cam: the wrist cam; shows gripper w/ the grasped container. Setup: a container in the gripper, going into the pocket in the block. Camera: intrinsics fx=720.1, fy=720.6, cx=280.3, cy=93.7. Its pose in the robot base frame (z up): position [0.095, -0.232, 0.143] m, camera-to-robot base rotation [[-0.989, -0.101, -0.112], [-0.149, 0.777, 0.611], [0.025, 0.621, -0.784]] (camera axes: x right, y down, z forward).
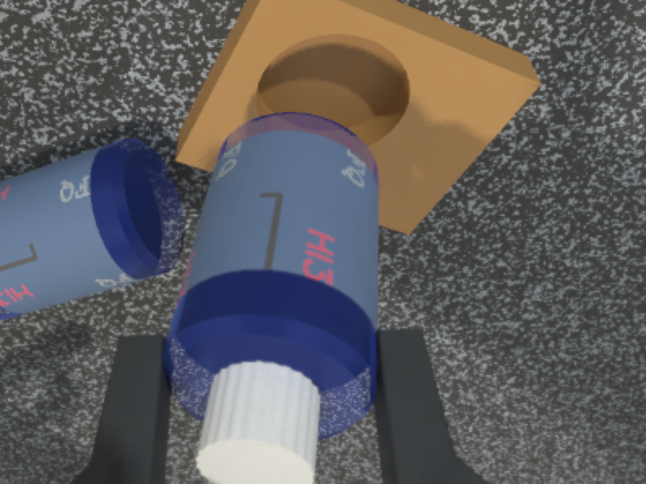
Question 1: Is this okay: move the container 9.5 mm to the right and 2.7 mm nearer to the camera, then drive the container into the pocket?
No. Swing the container's rear end 8° to the right and 2° further from the camera, pivoting on its leading end. Then make that move, and guide it straight in.

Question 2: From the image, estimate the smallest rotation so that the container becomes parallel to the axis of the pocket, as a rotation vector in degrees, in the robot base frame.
[0, -8, 0]

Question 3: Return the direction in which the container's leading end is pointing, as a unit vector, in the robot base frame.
[-0.14, 0.00, -0.99]

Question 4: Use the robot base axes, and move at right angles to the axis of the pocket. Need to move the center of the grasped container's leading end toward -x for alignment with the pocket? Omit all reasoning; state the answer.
Yes

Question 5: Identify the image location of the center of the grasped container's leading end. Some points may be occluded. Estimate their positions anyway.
[297, 169]

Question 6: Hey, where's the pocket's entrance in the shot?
[333, 98]

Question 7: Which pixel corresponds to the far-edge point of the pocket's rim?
[337, 154]

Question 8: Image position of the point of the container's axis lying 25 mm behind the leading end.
[284, 260]

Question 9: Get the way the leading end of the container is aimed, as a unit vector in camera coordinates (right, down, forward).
[0.12, -0.60, 0.79]

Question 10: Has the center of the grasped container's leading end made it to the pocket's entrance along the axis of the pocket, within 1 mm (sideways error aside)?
No

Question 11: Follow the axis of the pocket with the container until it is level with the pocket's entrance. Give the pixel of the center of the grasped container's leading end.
[293, 111]
